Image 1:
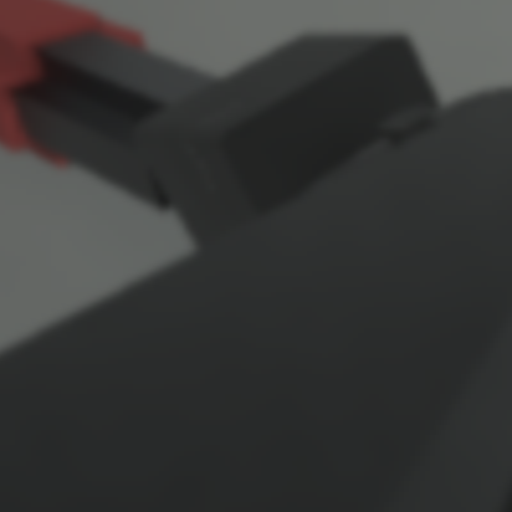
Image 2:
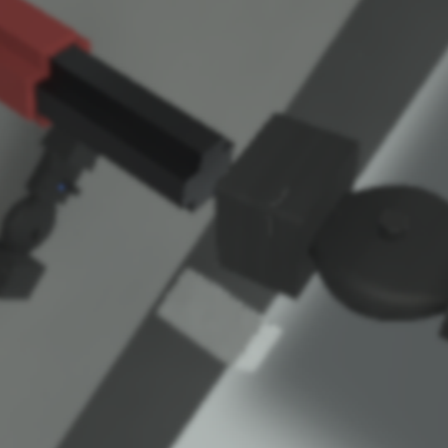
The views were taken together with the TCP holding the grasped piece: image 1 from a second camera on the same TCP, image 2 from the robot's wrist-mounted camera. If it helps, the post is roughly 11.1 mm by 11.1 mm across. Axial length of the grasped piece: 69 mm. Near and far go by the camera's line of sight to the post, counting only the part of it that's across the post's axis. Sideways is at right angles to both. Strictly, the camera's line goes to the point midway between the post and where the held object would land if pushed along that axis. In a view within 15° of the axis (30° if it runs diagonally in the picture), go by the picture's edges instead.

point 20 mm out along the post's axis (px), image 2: (330, 253)
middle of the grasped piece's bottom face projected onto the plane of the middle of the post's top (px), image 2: (215, 171)

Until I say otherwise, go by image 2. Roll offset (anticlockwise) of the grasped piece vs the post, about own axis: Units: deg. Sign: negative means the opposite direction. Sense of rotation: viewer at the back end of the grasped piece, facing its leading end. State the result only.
8

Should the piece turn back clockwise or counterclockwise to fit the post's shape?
clockwise
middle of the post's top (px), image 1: (223, 156)
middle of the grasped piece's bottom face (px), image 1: (273, 164)
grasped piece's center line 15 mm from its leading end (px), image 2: (346, 231)

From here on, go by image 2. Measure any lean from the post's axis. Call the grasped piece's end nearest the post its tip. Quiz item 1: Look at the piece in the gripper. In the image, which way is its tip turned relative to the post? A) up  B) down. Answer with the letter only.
B

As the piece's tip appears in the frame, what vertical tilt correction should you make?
Tip tilted up
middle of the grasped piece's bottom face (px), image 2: (245, 190)

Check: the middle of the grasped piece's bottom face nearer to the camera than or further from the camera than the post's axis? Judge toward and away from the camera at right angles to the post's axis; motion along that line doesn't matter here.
further
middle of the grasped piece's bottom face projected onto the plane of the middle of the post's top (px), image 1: (240, 149)

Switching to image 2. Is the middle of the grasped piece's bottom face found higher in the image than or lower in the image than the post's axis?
higher
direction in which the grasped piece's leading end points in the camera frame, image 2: [-0.84, -0.41, 0.36]
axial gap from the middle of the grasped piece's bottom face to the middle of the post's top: 5.3 mm
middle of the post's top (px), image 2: (208, 176)
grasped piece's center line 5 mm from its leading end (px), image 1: (309, 168)

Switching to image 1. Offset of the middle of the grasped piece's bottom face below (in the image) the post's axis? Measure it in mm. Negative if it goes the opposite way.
-1.0

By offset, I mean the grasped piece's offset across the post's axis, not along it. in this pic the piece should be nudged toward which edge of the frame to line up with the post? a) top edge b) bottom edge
b

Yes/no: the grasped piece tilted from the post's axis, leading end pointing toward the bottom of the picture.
yes

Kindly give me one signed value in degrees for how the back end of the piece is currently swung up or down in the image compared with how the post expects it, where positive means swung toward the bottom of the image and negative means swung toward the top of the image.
-10°
